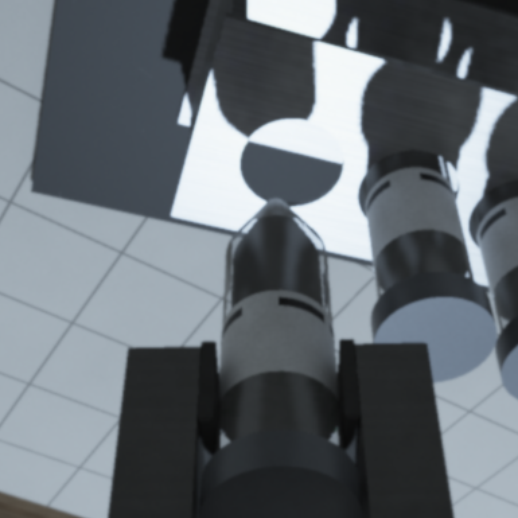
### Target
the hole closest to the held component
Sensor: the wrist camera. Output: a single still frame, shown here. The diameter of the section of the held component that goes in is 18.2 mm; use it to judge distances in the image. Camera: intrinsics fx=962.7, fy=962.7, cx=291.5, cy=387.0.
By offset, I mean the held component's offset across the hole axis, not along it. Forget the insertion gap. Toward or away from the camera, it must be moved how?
Toward the camera

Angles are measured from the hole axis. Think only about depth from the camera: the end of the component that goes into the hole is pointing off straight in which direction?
Away from the camera

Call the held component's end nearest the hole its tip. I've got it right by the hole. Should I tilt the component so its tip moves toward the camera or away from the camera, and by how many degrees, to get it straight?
Tip toward the camera, 5.9°

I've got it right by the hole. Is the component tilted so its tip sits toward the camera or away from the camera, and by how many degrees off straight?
Tip away from the camera, 5.9°

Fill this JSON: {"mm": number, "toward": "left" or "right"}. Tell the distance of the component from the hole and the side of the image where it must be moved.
{"mm": 3.5, "toward": "right"}

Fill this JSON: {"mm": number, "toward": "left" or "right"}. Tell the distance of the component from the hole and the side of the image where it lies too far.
{"mm": 3.5, "toward": "left"}

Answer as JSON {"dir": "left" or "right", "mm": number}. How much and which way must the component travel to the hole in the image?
{"dir": "right", "mm": 3.5}
